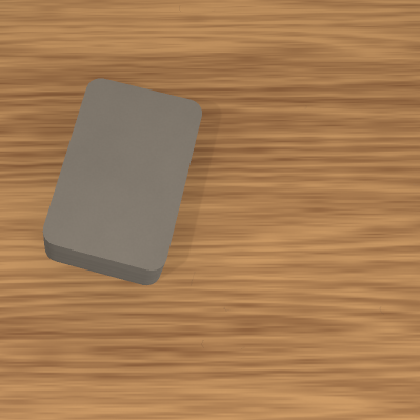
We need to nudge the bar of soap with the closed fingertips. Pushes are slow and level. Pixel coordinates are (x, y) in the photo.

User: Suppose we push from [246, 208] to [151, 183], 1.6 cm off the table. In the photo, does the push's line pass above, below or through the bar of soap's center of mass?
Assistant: Through it

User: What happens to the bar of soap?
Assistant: It slides along with almost no turn.
